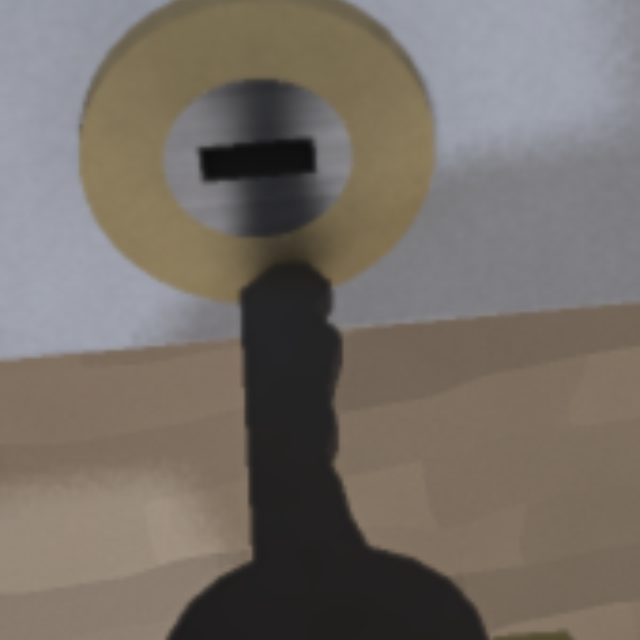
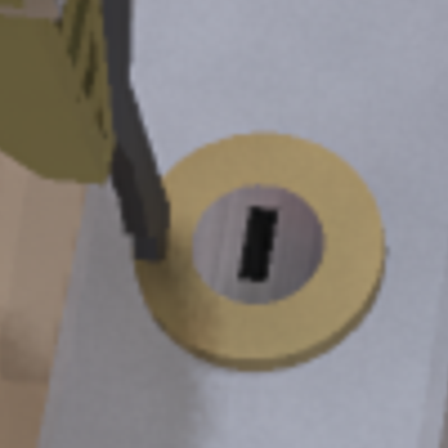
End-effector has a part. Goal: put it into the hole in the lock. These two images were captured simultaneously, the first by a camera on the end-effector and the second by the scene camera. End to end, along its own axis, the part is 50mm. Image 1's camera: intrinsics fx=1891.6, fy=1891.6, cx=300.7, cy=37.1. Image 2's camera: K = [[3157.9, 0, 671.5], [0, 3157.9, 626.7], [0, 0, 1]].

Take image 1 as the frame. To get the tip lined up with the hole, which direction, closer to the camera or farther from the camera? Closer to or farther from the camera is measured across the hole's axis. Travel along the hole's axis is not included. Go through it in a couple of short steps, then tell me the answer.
Image 1: tip at (291, 275), hole at (257, 159)
Image 2: tip at (155, 248), hole at (258, 244)
Let g be the gap along the axis, d the offset away from image 1's camera, and s the offset to the right in image 1
s ≈ 1.8 mm
In image 1 it looks 9.0 mm out along the axis: 0.54 g + 0.84 d - 0.01 s = 9.0
In image 2 it looks -10.5 mm across the axis (right is positive): -0.92 d - 0.39 s = -10.5
Solving: g = 0.1 mm, d = 10.6 mm
So: Closer

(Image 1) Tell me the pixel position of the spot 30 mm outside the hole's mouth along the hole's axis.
(276, 428)

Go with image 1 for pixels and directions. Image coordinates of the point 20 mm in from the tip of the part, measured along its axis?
(306, 450)

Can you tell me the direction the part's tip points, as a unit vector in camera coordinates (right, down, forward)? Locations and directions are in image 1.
[-0.06, -0.48, 0.87]

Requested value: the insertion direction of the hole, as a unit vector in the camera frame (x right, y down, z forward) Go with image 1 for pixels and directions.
[-0.06, -0.48, 0.87]

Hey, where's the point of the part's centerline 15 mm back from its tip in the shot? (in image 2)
(132, 181)

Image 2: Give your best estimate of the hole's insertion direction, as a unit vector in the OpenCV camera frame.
[0.00, 0.33, 0.94]

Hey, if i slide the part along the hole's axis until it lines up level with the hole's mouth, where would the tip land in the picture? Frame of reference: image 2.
(155, 248)

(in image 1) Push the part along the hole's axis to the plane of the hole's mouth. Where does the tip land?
(291, 274)
